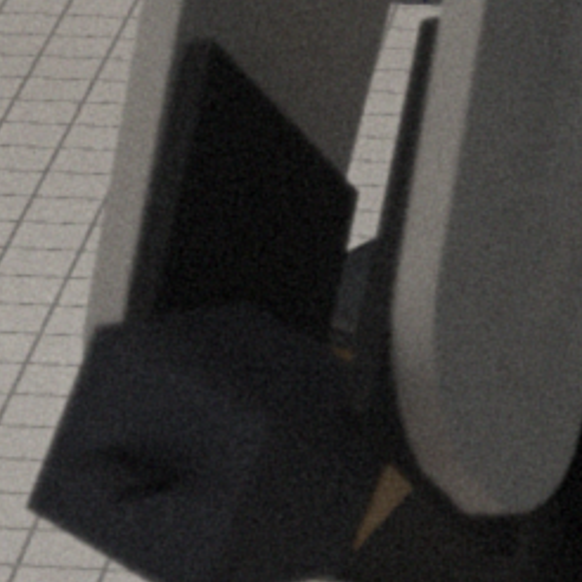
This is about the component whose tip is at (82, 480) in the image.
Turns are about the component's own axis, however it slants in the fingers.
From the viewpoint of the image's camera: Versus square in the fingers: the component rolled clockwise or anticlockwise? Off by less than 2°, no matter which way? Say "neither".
Clockwise

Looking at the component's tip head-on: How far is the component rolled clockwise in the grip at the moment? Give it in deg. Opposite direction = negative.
30

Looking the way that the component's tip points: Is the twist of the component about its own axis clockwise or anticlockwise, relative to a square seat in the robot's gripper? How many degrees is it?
30° anticlockwise

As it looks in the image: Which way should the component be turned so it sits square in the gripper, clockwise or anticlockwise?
Anticlockwise
